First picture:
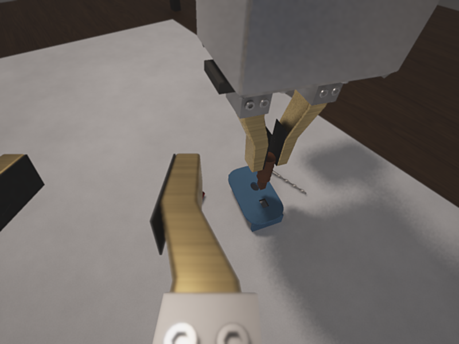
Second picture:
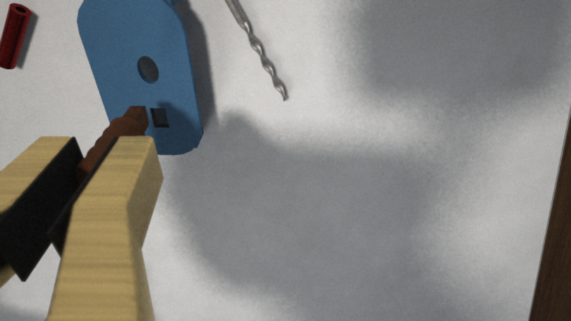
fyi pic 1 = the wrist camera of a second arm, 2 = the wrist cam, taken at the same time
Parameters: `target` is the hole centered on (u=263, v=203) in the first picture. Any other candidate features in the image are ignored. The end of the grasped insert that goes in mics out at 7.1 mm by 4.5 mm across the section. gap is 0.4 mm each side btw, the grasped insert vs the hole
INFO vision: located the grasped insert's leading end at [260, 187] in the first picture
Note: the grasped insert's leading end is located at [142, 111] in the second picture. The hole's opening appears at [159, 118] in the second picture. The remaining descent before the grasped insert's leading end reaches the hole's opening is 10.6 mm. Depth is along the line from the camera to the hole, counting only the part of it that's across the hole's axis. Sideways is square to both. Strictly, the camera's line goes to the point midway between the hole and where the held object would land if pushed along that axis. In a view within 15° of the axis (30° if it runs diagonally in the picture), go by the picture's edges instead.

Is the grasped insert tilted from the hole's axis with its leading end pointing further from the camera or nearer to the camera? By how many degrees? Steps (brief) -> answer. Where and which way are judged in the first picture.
If it were straight, the grasped insert would be seen about 37° from end-on
It's seen about 39° from end-on
Its rear end leans 39 - 37 = 2° further from the camera, so its leading end points nearer to the camera
So: Nearer, 2°
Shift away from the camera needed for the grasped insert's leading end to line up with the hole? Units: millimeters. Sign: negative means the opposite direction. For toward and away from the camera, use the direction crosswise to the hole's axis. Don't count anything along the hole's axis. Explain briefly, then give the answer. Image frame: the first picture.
The first picture: leading end at [260, 187], hole at [263, 203]
The second picture: leading end at [142, 111], hole at [159, 118]
Let g be the gap along the axis, d the offset away from the first picture's camera, and s the offset to the right in the first picture
s ≈ -5.3 mm
In the first picture it looks 11.5 mm out along the axis: 0.56 g + 0.83 d + 0.02 s = 11.5
In the second picture it looks 1.0 mm out along the axis: 0.59 g - 0.8 d - 0.05 s = 1.0
Solving: g = 10.6 mm, d = 6.9 mm
So: -6.9
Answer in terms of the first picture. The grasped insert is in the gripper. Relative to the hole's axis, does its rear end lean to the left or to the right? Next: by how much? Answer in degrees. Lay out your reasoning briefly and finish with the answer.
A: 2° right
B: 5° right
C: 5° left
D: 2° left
Leading end at [260, 187]
30 mm back along its center line: [267, 163]
If it were straight, that would be at [265, 163]
The difference has a component of 1.5 px to the right
At about 1.36 px/mm, that's 1.5 / 1.36 = 1.1 mm
Its rear end leans asin(1.1 / 30) = 2° that way, so its leading end points to the left
So: A
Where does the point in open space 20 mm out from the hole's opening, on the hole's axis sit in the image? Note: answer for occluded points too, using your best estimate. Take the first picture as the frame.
[267, 189]
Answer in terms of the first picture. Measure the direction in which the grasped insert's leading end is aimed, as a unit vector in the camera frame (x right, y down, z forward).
[-0.06, 0.65, 0.75]
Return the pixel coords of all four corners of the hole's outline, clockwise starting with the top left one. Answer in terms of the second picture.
[150, 108], [164, 108], [168, 127], [154, 127]
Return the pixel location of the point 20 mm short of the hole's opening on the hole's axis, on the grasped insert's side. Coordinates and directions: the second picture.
[139, 148]
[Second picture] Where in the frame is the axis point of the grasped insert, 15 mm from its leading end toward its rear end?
[126, 135]
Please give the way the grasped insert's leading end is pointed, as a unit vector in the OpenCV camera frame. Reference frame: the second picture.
[0.01, -0.60, 0.80]
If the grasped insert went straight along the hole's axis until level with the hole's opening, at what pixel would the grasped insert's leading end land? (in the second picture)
[153, 96]
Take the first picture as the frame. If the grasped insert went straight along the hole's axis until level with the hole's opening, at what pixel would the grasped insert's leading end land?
[259, 195]
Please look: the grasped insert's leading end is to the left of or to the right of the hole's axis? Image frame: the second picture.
Left
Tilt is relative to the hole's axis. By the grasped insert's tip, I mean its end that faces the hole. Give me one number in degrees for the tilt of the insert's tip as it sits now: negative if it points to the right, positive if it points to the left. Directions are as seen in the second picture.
+2°
